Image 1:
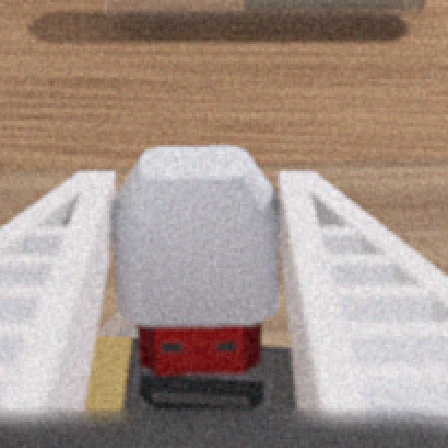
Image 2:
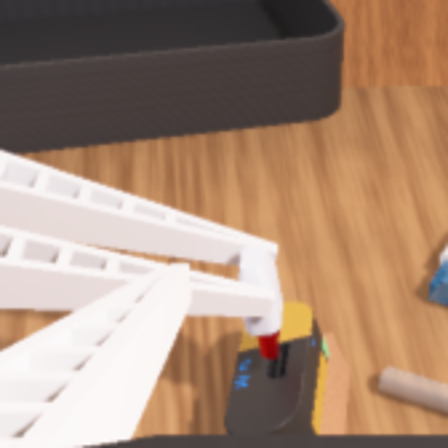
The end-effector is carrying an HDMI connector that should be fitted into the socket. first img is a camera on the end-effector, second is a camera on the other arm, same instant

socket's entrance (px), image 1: [200, 395]
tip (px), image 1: [200, 363]
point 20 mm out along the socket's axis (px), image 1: [199, 280]
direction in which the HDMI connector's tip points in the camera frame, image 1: [0.02, 0.81, 0.58]
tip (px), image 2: [270, 345]
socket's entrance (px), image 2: [277, 361]
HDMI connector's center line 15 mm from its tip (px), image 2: [260, 298]
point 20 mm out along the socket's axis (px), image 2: [251, 303]
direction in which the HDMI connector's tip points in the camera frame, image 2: [0.13, 0.84, 0.53]
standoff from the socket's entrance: 5.8 mm
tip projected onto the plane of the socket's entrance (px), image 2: [278, 361]
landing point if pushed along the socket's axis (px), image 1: [201, 394]

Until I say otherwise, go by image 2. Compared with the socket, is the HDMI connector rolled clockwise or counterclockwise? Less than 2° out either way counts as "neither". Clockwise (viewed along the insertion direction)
counterclockwise

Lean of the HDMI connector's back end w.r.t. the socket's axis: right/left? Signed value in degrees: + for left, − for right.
-10

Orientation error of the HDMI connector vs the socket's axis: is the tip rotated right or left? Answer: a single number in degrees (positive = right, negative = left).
-10
